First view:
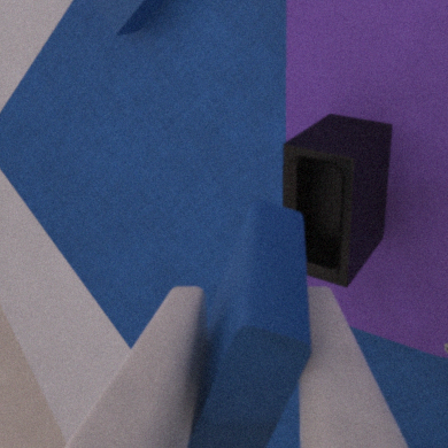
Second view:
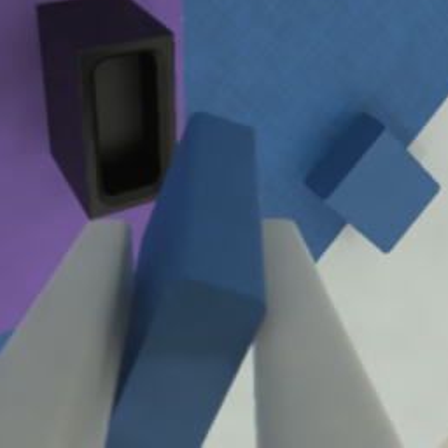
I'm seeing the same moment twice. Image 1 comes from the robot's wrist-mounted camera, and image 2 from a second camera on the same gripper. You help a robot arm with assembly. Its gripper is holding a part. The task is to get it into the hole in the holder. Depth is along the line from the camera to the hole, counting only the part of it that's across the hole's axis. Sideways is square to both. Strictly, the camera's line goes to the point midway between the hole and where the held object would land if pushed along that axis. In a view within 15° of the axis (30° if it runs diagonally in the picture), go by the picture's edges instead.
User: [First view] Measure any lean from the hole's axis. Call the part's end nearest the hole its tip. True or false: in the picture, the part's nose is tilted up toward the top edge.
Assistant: True
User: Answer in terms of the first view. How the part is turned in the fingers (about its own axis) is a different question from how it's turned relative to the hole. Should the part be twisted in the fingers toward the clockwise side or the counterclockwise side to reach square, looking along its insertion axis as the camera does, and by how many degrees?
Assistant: the counterclockwise side, 20 degrees
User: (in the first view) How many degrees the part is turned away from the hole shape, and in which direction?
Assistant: 20° clockwise
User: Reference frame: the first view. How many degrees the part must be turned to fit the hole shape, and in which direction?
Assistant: 20° counterclockwise
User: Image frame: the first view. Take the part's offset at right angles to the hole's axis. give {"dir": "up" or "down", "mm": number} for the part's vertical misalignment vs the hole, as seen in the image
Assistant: {"dir": "up", "mm": 2}
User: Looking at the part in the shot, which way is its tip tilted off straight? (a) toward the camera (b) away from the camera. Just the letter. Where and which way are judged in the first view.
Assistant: b
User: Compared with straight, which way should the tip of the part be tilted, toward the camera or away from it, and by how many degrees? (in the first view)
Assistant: Toward the camera, 19°
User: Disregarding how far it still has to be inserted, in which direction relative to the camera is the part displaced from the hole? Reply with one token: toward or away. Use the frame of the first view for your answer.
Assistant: away
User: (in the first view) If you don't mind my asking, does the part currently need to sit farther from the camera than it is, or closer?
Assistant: closer
